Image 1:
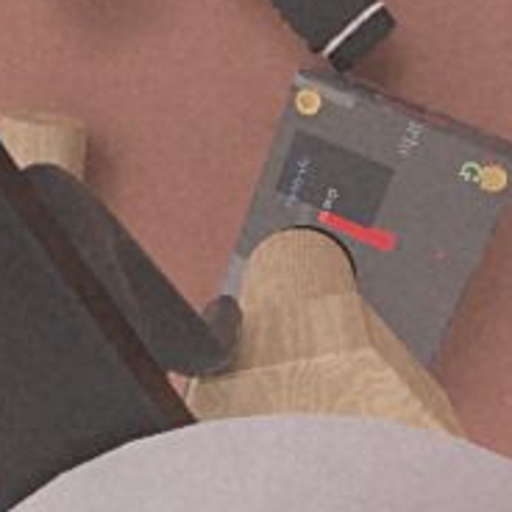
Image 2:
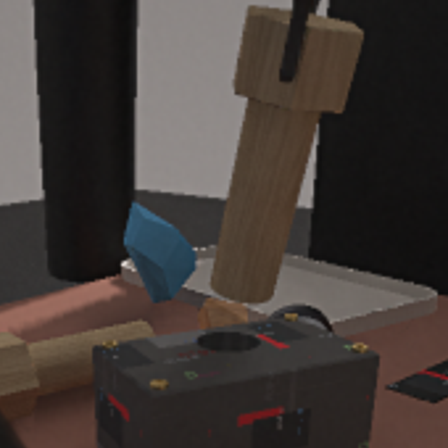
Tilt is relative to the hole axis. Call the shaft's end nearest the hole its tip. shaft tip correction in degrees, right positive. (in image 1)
14

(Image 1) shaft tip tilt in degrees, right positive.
-14

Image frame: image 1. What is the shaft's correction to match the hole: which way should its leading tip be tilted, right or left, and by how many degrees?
Right, 14 degrees

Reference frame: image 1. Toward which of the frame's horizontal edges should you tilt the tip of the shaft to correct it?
Toward the bottom edge

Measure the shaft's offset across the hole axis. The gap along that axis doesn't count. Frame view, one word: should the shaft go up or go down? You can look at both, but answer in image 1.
down

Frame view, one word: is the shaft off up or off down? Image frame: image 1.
up

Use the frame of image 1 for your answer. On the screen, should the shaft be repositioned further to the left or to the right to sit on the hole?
It should be repositioned further to the left.
